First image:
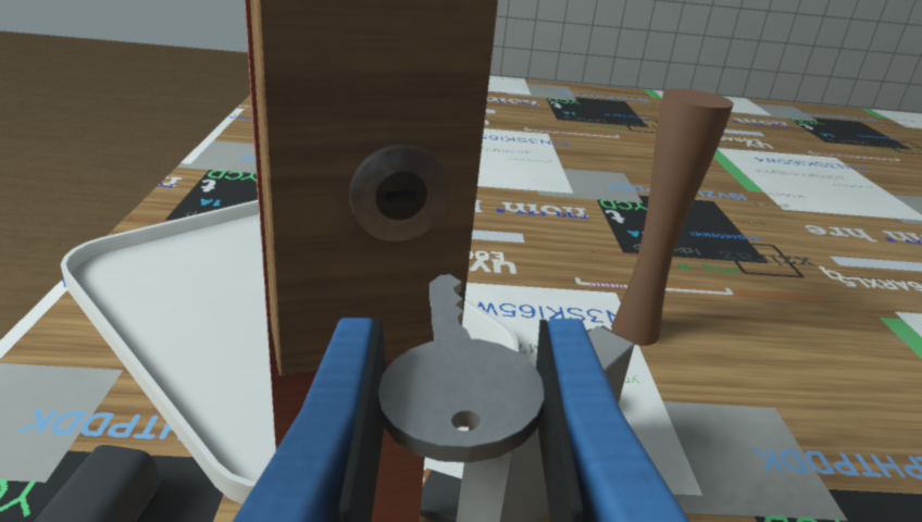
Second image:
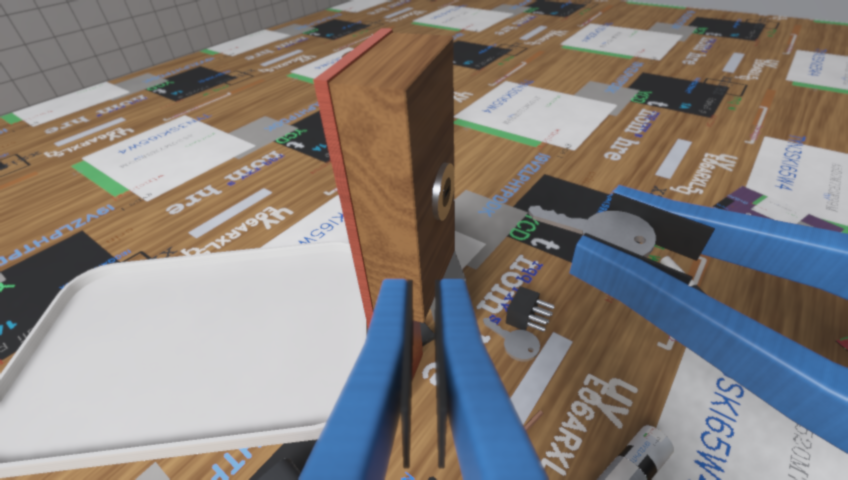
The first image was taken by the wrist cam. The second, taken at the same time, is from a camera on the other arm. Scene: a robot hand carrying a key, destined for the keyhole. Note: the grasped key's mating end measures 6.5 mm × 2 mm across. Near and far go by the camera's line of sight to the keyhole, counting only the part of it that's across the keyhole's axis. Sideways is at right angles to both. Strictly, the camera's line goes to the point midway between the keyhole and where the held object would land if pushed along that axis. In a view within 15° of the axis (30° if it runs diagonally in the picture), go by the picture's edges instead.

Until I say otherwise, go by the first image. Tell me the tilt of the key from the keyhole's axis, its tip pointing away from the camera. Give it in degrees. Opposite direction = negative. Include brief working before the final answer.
Tip at x=445, y=279
30 mm back along its center line: x=458, y=377
If it were straight, that would be at x=504, y=376
The difference has a component of 19.2 px closer to the camera
At about 4.59 px/mm, that's 19.2 / 4.59 = 4.2 mm
Its rear end leans asin(4.2 / 30) = 8° that way, so its tip points farther from the camera
Answer: 8
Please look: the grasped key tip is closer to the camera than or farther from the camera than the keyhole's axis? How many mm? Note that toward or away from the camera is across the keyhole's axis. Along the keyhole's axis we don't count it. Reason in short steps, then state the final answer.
The first image: tip at x=445, y=279, keyhole at x=401, y=196
The second image: tip at x=529, y=210, keyhole at x=446, y=192
Let g be the gap along the axis, d the offset away from the first image's camera, and s the offset to the right in the first image
s ≈ -1.3 mm
In the first image it looks 18.1 mm out along the axis: 0.47 g + 0.88 d + 0.01 s = 18.1
In the second image it looks 33.5 mm out along the axis: 0.97 g + 0.23 d + 0.1 s = 33.5
Solving: g = 34.1 mm, d = 2.4 mm
Answer: 2.4 mm farther
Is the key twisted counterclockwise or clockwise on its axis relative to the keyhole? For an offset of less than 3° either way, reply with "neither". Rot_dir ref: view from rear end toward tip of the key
Counterclockwise
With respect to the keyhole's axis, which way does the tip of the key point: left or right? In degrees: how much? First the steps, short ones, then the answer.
Tip at x=445, y=279
30 mm back along its center line: x=458, y=377
If it were straight, that would be at x=504, y=376
The difference has a component of 38.5 px left
At about 6.45 px/mm, that's 38.5 / 6.45 = 6.0 mm
Its rear end leans asin(6.0 / 30) = 12° that way, so its tip points right
Answer: 12° right
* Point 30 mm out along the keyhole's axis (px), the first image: x=439, y=257
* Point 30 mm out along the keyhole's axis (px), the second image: x=519, y=203
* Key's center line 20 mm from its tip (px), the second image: x=579, y=224
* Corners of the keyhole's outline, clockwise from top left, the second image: x=449, y=184, x=449, y=190, x=444, y=199, x=444, y=194
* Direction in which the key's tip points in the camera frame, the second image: [-0.84, -0.31, 0.45]
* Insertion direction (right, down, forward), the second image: [-0.94, -0.18, 0.28]
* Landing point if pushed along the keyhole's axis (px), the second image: x=446, y=197
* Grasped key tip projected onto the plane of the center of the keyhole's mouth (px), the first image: x=401, y=206
